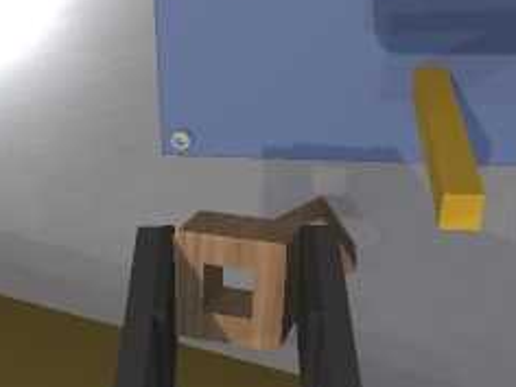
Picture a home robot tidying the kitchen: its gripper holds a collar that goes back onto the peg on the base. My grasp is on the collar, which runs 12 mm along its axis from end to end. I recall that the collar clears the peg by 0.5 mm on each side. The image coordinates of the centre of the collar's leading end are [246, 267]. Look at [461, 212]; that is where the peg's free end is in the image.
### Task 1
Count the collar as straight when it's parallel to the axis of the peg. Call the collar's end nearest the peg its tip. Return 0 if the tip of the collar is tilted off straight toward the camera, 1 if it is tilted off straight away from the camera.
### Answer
1

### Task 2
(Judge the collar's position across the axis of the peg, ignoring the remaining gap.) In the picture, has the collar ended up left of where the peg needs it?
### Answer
Yes

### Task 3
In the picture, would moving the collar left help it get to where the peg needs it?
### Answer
No

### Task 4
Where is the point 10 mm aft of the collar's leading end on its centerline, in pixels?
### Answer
[231, 287]

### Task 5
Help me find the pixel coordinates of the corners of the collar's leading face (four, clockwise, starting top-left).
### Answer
[197, 209], [302, 222], [296, 323], [194, 308]

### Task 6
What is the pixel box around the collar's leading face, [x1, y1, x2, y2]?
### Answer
[194, 209, 302, 323]

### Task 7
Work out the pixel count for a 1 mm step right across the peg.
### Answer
5.4

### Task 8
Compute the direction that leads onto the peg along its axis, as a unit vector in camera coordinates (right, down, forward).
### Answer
[0.09, -0.56, 0.82]

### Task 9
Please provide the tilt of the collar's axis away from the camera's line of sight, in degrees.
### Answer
25°

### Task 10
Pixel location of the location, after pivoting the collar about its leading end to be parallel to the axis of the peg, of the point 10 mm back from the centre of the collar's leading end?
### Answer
[243, 299]

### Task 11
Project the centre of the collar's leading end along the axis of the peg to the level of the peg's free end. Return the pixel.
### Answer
[253, 213]
